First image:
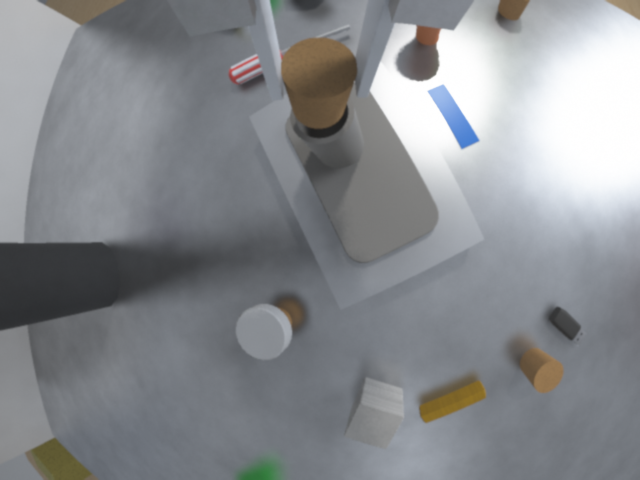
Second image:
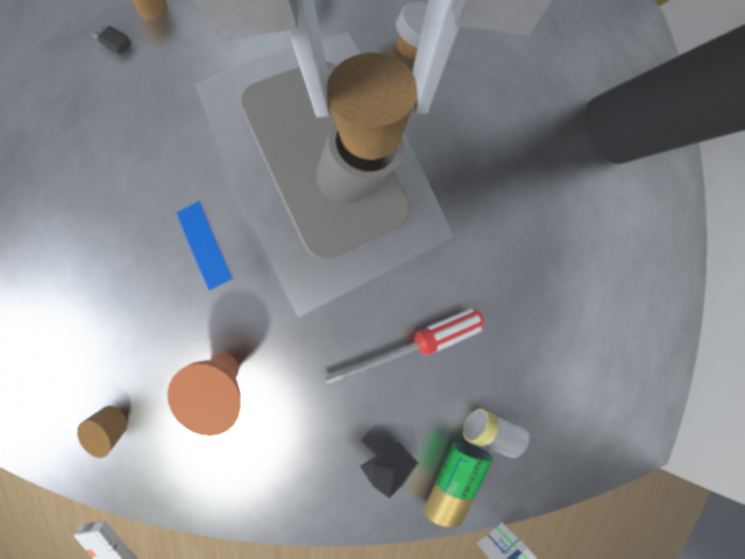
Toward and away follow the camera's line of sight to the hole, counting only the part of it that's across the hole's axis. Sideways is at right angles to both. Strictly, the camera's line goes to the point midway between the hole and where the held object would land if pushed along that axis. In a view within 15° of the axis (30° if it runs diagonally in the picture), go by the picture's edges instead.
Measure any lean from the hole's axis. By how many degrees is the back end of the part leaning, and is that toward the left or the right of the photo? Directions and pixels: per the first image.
12°, toward the right.

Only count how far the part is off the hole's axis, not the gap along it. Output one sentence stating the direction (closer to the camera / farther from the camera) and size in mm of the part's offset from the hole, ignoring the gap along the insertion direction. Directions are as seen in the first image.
The part is 0.8 mm closer to the camera.

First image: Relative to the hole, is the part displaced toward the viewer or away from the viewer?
Toward the viewer

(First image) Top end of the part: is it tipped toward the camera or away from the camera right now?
toward

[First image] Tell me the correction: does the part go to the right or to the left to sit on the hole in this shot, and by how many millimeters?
To the left, 0.7 millimeters

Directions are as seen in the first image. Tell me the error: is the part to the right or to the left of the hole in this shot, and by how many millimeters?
To the right, 0.7 millimeters
